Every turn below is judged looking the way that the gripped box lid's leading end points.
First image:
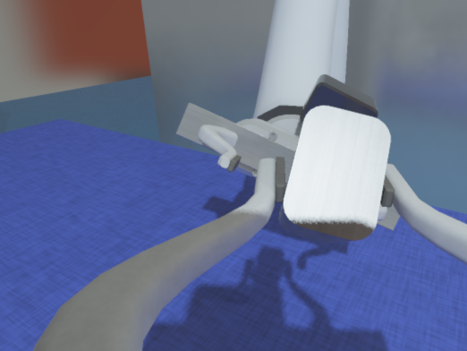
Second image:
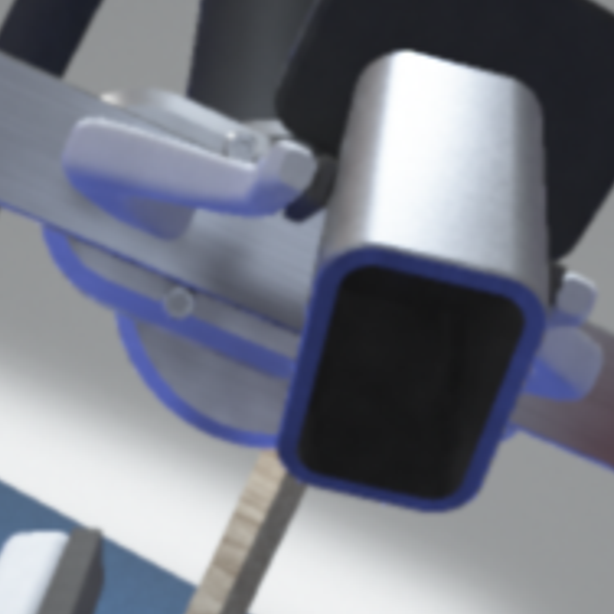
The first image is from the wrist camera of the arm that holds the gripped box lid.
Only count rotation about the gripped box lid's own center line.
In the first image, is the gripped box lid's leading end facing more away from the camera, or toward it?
Away

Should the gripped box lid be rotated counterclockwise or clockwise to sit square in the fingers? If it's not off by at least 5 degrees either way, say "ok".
Counterclockwise

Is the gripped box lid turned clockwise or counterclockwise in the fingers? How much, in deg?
Clockwise, 12 degrees
